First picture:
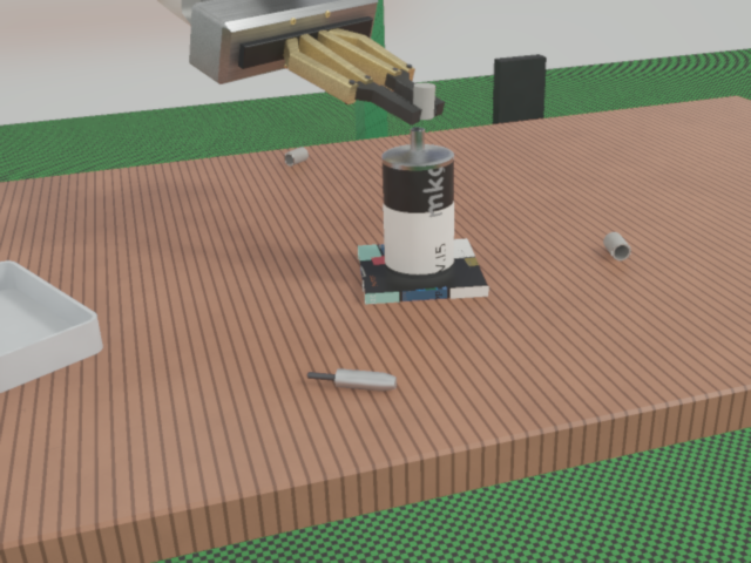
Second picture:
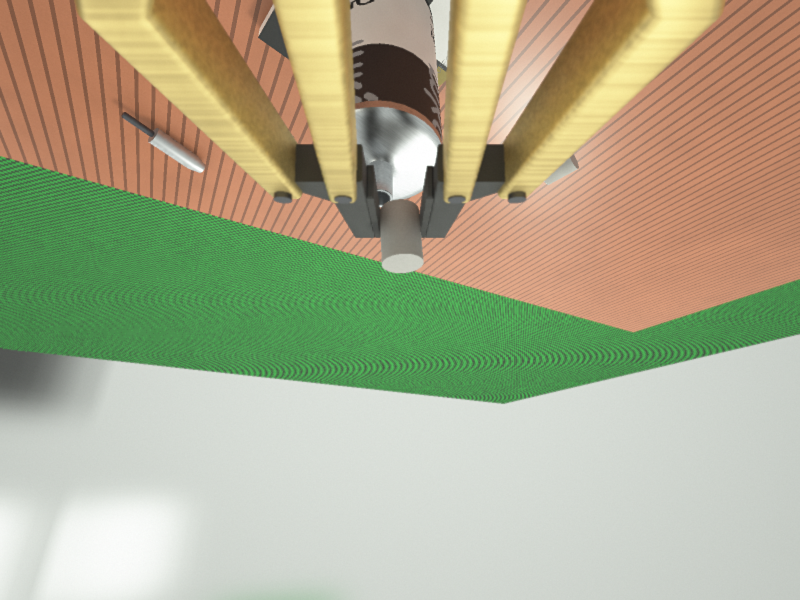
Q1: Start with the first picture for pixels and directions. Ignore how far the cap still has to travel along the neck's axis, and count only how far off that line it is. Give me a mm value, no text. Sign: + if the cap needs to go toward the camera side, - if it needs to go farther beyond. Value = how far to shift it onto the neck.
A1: 6.3
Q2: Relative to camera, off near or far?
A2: Far
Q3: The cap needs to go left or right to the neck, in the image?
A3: Left
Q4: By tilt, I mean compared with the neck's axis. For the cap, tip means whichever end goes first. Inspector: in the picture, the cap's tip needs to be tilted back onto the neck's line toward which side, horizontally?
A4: Right
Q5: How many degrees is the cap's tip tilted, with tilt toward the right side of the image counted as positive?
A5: -4.0°
